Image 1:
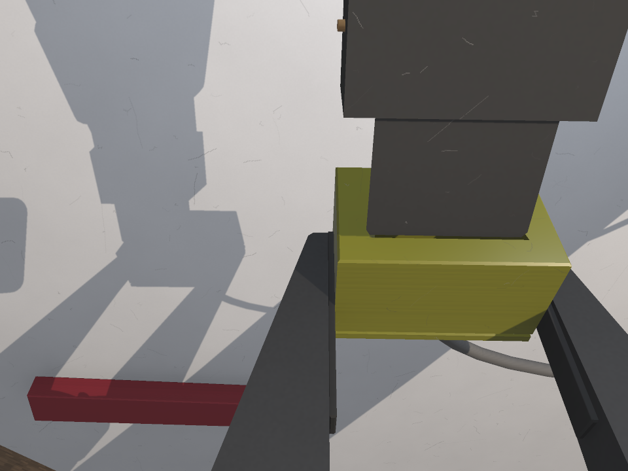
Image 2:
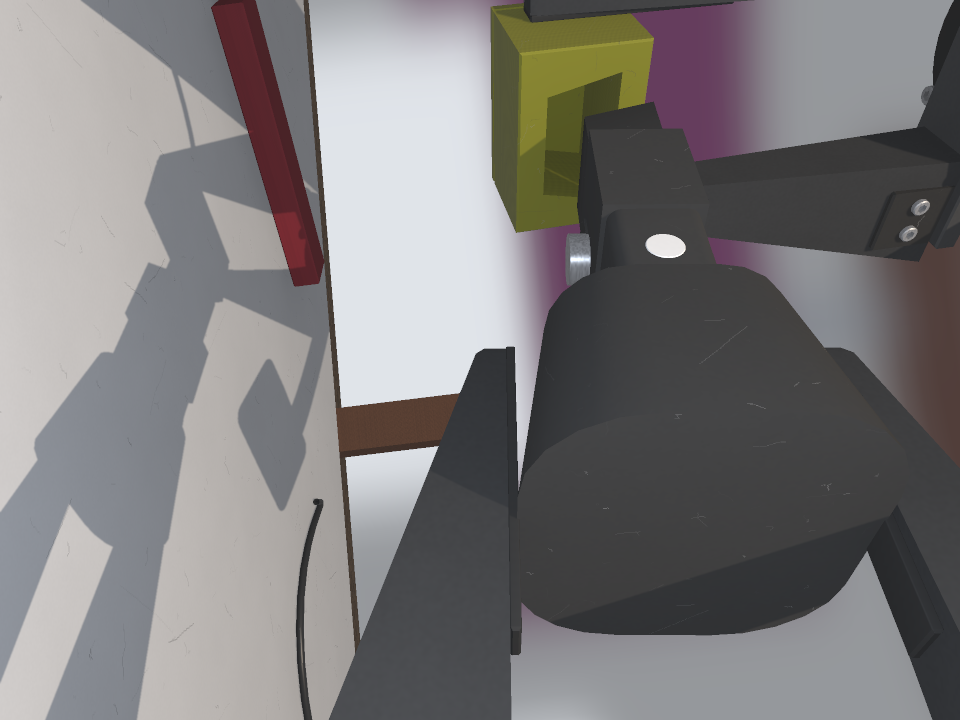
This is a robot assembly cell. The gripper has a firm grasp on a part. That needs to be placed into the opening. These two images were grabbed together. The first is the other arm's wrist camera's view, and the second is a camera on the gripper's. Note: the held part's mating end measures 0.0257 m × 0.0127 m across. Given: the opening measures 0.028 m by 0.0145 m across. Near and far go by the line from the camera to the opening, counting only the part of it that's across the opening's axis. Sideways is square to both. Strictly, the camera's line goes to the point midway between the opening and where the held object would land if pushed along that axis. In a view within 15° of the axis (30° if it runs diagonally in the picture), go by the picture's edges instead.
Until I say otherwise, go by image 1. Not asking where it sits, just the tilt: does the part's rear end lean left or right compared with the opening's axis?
Left
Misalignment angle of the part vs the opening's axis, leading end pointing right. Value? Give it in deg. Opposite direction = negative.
4
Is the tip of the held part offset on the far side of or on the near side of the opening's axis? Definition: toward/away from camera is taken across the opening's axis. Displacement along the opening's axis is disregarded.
Near side
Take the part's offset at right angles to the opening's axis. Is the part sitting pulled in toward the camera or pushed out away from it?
Pulled in toward the camera, 6.1 mm.
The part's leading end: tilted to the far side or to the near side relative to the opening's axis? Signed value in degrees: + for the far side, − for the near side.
-13
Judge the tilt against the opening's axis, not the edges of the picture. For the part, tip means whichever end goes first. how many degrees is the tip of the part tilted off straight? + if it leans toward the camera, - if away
+13°
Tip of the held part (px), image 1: [437, 217]
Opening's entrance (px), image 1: [442, 210]
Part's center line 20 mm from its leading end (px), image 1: [457, 102]
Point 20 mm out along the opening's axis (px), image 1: [466, 116]
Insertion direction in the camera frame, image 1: [0.00, 0.70, 0.72]
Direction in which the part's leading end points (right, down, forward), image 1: [-0.01, 0.84, 0.54]
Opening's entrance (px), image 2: [580, 144]
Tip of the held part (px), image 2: [611, 160]
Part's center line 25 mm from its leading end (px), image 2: [627, 233]
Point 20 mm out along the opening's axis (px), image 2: [613, 197]
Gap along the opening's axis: 3.7 mm
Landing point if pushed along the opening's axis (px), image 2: [605, 151]
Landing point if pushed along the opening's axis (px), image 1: [434, 232]
